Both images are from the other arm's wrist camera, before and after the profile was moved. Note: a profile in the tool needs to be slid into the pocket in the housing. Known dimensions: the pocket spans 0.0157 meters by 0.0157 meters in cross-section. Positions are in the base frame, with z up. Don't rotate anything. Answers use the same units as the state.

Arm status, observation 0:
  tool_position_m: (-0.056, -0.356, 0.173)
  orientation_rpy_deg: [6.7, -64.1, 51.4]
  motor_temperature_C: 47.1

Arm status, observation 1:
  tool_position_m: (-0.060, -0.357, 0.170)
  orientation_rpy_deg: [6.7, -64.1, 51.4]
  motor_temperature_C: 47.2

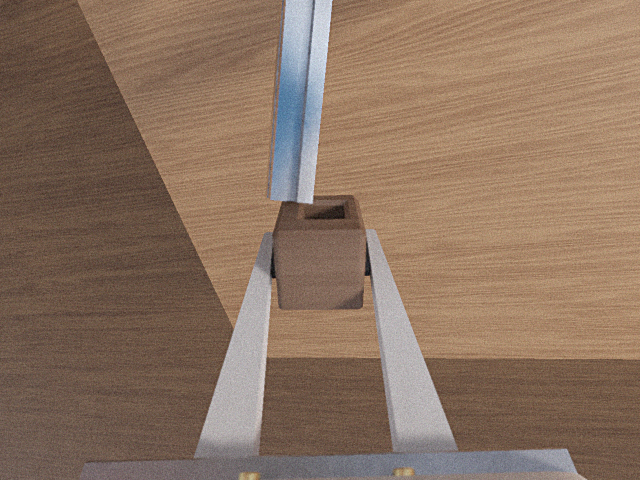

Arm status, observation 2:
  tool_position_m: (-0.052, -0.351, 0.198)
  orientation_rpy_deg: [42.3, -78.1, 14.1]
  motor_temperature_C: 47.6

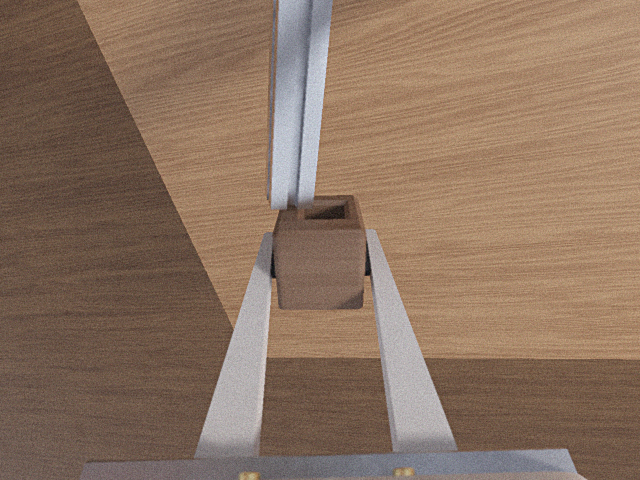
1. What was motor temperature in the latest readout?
47.6 C

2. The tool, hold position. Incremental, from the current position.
(0.000, 0.000, 0.000)

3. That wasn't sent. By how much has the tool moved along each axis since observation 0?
(0.004, 0.005, 0.025)
